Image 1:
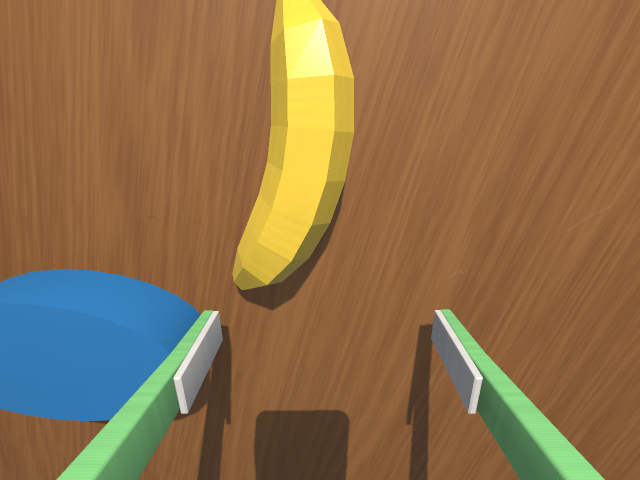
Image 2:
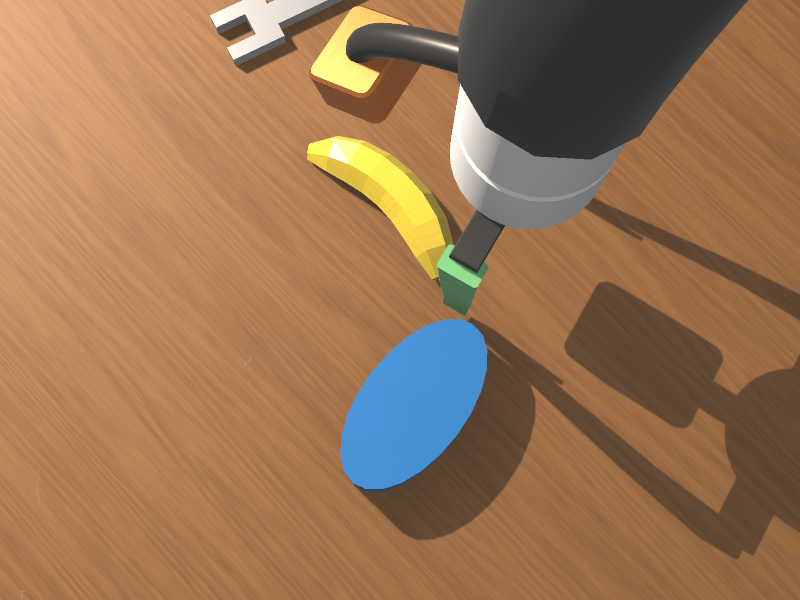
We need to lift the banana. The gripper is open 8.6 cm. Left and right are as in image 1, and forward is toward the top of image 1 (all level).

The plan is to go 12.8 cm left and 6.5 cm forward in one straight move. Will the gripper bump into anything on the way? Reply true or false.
true
